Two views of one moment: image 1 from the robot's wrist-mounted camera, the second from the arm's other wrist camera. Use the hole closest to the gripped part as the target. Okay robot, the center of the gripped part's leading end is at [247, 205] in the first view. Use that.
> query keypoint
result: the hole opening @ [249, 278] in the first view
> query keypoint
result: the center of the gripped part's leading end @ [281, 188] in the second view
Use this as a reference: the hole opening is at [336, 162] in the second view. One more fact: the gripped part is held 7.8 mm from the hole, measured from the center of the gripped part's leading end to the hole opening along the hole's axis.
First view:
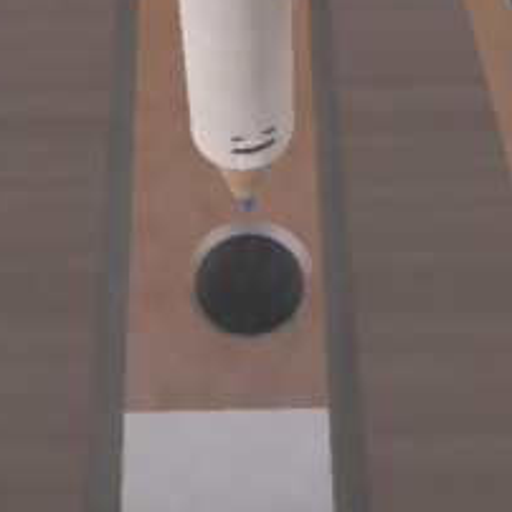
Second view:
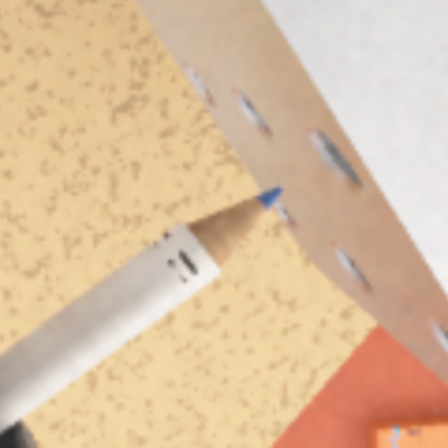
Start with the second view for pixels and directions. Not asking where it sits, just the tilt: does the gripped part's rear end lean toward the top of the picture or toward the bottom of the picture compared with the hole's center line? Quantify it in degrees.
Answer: 3 degrees down
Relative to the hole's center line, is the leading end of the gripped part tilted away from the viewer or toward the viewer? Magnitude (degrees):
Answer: 2 degrees away
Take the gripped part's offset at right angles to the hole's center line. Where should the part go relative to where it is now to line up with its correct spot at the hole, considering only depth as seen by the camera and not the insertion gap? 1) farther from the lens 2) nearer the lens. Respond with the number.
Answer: 2
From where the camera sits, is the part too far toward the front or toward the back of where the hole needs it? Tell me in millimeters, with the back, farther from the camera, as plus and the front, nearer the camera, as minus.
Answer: +3 mm
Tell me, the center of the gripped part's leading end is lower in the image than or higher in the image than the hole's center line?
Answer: higher
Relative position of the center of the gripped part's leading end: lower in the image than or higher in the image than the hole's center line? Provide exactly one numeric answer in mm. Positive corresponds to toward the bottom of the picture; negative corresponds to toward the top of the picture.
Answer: -1
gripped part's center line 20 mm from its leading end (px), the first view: [240, 88]
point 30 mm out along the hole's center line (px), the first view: [251, 91]
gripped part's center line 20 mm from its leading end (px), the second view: [169, 270]
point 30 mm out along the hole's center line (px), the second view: [156, 278]
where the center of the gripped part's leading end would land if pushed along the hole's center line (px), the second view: [328, 158]
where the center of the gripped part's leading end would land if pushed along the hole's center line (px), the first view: [247, 250]
